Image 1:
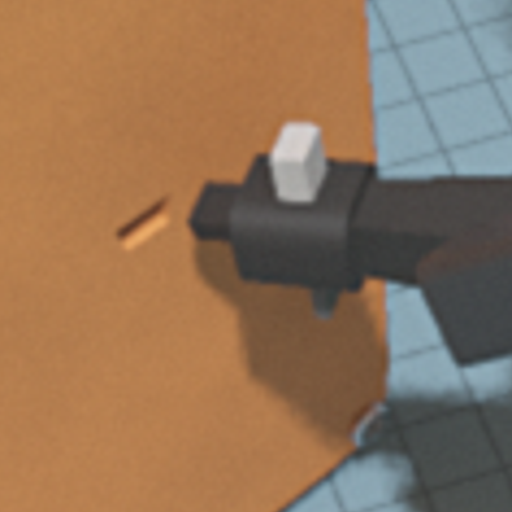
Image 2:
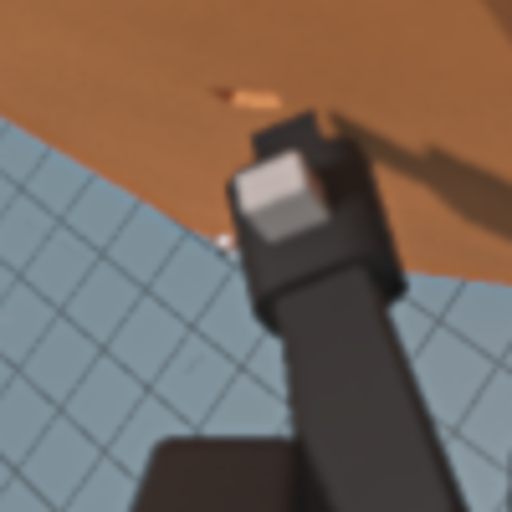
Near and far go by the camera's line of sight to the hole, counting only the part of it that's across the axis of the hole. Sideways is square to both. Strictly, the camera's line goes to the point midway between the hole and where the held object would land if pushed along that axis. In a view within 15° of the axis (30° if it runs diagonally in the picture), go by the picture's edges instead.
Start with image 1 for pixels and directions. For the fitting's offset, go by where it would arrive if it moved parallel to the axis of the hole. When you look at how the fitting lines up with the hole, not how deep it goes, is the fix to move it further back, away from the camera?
No
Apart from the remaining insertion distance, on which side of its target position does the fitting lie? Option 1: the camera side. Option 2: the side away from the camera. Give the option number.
2
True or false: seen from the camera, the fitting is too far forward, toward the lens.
False
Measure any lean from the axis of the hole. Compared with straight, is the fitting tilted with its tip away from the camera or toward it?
It's tilted with its tip toward the camera.
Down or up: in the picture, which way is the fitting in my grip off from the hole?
up
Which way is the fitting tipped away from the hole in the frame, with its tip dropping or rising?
dropping
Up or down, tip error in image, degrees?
Down 32°
